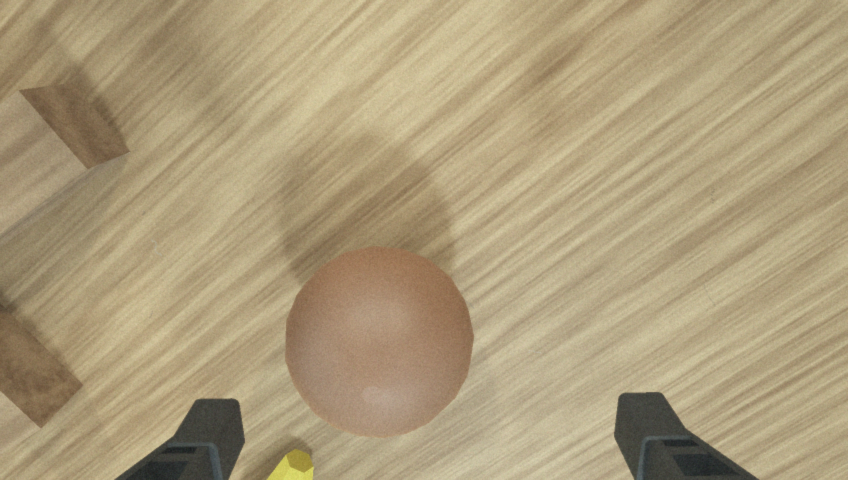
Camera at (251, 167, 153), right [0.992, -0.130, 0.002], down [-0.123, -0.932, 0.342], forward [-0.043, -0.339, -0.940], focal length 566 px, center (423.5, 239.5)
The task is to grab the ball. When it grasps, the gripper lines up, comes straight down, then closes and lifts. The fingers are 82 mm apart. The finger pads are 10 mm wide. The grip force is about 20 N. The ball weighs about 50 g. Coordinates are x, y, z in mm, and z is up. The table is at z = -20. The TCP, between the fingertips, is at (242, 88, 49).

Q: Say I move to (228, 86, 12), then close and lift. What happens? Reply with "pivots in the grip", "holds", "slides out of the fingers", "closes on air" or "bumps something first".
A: holds

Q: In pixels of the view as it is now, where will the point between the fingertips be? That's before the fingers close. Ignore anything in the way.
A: (380, 345)
